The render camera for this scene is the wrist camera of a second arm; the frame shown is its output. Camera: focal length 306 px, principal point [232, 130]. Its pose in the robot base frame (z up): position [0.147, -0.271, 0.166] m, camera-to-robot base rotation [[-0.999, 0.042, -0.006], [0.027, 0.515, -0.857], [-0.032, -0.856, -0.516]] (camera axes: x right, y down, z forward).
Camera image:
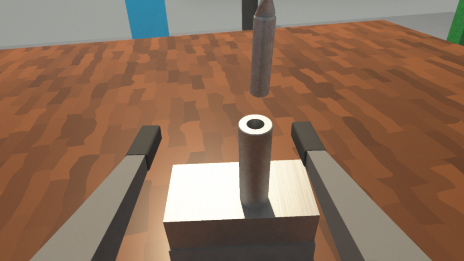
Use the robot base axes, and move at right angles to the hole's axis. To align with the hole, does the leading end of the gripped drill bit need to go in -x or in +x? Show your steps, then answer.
Move right ≈ -1.2 mm, along [-0.99, 0.11, -0.01]
Move away from the camera ≈ 1.6 mm, along [-0.11, -0.99, 0.11]
x: -1.2 × -0.99 + 1.6 × -0.11 = 1.0 mm
Answer: +x

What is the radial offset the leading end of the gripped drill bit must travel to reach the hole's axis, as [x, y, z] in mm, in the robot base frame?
[1.0, -1.7, 0.2]

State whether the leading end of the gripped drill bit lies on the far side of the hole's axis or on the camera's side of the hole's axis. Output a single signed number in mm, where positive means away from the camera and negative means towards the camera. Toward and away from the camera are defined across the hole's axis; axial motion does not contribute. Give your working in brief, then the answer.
Leading end at [259, 93], hole at [255, 123]
Gap along the axis ≈ 15.9 mm
Pushed straight in, it lands at [258, 126]
Its miss has a component of 2.3 px towards the camera
Scale that way ≈ 1.42 px/mm
Offset = 2.3 / 1.42 = 1.6 mm
Answer: -1.6

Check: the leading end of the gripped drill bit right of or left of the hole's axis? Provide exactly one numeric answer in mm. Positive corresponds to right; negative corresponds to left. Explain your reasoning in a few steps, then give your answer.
Leading end at [259, 93], hole at [255, 123]
Gap along the axis ≈ 15.9 mm
Pushed straight in, it lands at [258, 126]
Its miss has a component of 2.9 px right
Scale that way ≈ 2.38 px/mm
Offset = 2.9 / 2.38 = 1.2 mm
Answer: 1.2

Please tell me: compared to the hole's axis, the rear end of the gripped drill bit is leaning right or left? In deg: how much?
2° right

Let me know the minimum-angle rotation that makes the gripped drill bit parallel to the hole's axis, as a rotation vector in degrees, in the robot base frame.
[1, 2, 0]

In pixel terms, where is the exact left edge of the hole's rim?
[246, 123]

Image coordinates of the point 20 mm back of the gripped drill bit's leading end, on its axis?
[262, 44]

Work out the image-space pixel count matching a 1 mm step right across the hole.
2.4

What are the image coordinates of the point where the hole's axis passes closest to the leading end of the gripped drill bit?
[256, 91]
